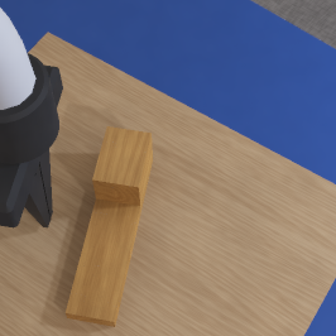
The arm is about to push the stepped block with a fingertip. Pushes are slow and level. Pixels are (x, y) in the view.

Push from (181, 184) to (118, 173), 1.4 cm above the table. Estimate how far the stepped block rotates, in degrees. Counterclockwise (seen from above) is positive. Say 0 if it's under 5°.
17
